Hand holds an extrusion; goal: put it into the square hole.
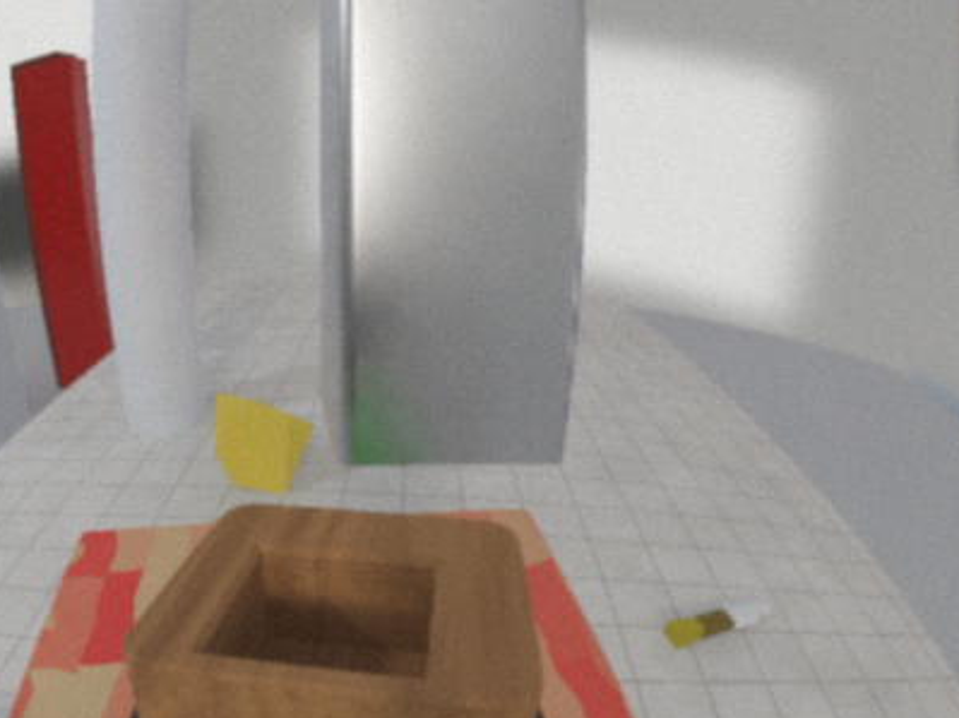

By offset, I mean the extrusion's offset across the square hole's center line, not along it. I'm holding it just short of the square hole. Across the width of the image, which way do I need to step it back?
To the left.

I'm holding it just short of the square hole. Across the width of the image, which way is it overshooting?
To the right.

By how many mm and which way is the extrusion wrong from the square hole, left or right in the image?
14 mm right

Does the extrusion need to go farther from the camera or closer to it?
Closer to the camera, by 6 mm.

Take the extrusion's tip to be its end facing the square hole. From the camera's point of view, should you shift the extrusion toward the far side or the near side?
The near side
